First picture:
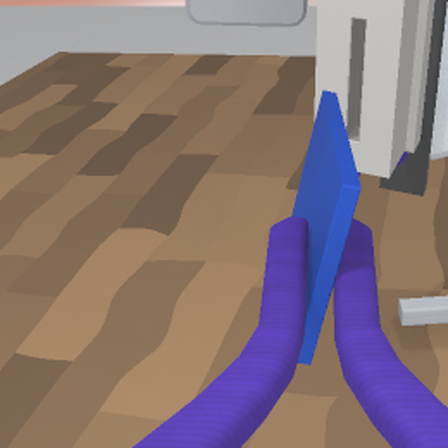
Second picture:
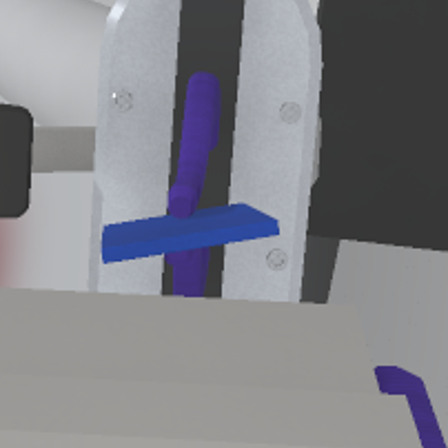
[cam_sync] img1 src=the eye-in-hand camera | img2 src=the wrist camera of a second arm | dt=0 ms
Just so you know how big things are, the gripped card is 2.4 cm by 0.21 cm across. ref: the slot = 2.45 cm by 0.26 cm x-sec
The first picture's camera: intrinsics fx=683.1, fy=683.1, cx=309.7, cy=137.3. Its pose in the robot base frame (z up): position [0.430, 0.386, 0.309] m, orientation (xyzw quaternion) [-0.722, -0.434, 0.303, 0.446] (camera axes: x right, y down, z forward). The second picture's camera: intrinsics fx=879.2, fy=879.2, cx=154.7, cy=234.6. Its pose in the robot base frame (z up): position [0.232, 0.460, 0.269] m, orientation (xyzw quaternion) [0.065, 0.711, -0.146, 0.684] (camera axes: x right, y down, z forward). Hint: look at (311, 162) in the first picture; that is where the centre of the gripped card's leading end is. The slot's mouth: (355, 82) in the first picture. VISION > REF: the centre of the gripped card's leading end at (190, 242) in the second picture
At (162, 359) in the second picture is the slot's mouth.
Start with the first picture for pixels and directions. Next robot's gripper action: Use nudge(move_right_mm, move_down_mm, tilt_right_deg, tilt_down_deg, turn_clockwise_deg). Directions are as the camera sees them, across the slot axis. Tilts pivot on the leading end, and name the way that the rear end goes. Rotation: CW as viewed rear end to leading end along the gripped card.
nudge(-1.6, -3.0, -23, 3, -11)
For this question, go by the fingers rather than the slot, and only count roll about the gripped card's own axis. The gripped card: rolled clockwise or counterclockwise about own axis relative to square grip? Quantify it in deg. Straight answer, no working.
clockwise, 12.6°
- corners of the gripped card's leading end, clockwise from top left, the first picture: (322, 89), (336, 92), (300, 230), (288, 227)
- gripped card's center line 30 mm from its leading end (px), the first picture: (324, 270)
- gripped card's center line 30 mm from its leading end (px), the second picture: (175, 221)
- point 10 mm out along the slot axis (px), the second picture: (165, 306)
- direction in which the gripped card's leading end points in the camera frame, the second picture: [0.05, 0.11, -0.99]
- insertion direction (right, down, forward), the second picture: [-0.04, 0.49, -0.87]
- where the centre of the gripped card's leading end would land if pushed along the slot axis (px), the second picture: (189, 373)
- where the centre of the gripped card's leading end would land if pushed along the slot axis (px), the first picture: (362, 98)
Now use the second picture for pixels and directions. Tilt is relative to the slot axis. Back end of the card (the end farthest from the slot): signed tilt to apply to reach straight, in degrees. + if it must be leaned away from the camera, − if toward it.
-23.2°
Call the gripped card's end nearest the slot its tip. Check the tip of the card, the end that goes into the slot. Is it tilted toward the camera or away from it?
Toward the camera
